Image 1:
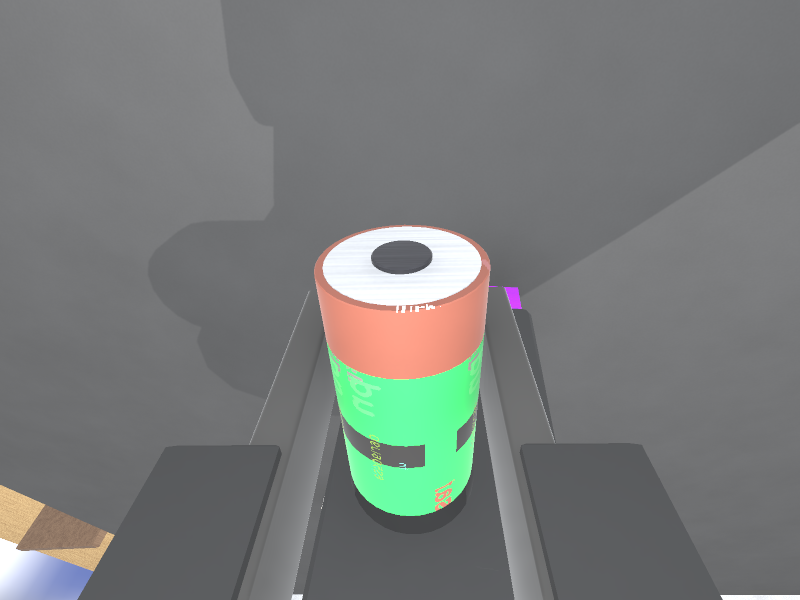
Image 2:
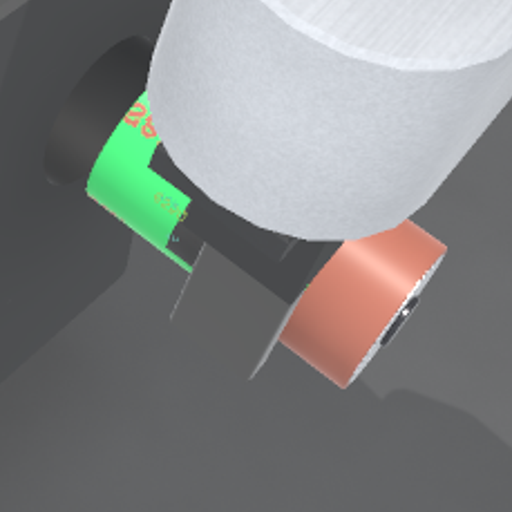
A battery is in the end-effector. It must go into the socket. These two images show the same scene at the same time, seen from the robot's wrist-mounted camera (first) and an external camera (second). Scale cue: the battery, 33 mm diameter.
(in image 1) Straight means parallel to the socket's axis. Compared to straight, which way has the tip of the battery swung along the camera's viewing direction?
Toward the camera

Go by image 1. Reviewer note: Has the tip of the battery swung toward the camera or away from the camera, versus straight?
The tip has swung 9° toward the camera.

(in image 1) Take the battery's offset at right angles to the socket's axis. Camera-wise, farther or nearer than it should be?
Nearer

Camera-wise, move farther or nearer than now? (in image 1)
Farther

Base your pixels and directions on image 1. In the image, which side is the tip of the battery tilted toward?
Right
